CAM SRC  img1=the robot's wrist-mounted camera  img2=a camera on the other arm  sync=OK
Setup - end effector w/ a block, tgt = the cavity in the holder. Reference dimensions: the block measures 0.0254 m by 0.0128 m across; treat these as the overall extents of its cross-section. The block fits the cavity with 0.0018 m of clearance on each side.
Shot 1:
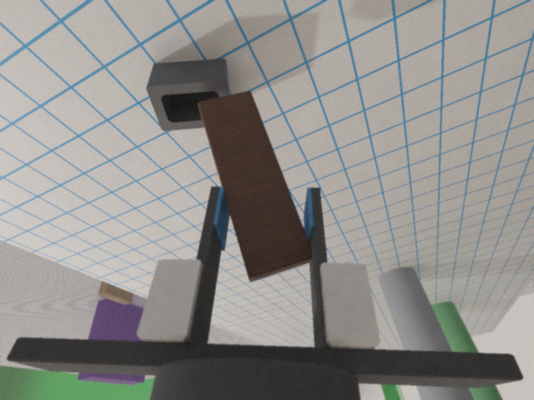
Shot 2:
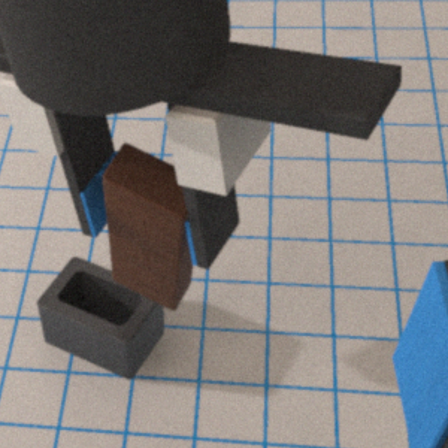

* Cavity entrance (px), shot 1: [192, 107]
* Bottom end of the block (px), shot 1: [225, 104]
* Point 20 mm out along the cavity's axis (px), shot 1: [190, 131]
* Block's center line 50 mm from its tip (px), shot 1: [256, 196]
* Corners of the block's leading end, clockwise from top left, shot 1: [198, 101], [249, 90], [250, 107], [202, 118]
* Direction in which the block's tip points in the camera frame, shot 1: [-0.31, -0.88, 0.35]
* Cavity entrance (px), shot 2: [99, 297]
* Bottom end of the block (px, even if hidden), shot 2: [151, 280]
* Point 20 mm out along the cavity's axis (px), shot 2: [95, 261]
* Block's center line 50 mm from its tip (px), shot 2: [152, 225]
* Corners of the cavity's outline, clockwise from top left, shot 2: [77, 268], [145, 296], [122, 327], [54, 298]
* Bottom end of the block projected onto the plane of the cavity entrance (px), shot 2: [152, 301]
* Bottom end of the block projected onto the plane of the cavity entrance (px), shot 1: [225, 92]

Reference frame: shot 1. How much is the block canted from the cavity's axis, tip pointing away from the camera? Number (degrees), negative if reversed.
-14

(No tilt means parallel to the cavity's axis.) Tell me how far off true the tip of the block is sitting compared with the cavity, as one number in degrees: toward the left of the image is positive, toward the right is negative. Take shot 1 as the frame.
15°

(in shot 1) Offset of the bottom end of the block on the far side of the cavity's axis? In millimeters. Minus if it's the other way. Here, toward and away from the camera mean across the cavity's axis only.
-11

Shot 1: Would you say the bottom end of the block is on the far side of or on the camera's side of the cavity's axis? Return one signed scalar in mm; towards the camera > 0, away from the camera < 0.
11

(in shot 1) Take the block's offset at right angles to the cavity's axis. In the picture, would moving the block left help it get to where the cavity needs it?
Yes

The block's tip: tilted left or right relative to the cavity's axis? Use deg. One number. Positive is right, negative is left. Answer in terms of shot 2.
0
